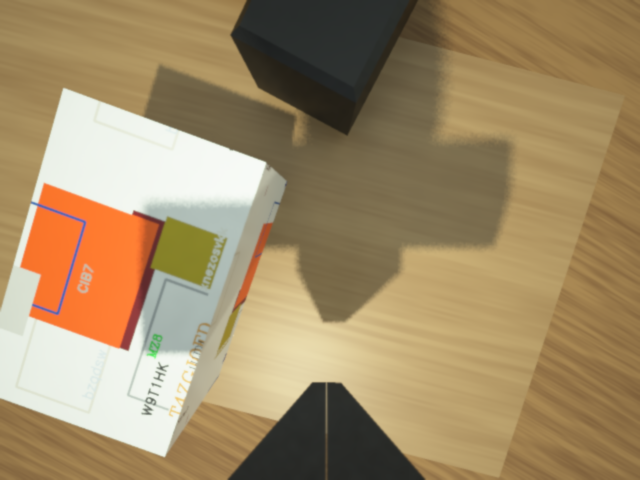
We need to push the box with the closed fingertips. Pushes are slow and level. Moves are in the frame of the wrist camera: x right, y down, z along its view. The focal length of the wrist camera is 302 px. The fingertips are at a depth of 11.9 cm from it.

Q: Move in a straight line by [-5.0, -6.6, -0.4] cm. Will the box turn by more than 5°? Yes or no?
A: Yes

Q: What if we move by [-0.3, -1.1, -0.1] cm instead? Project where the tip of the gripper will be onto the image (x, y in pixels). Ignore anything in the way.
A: [318, 370]

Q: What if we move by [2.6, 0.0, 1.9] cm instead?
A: [382, 374]
